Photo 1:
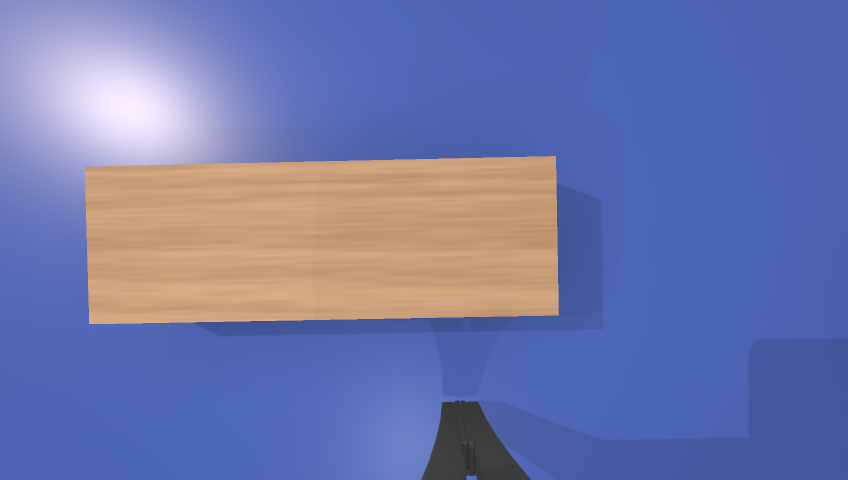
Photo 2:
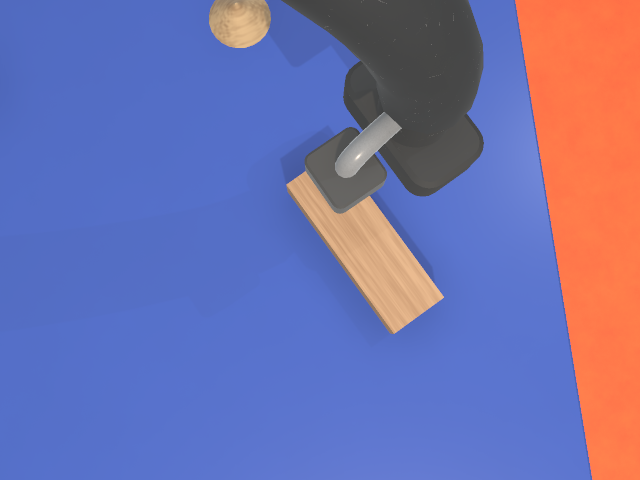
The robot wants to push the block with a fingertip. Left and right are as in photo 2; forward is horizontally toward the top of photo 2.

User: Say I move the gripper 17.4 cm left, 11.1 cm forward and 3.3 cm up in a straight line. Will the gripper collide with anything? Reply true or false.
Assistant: false
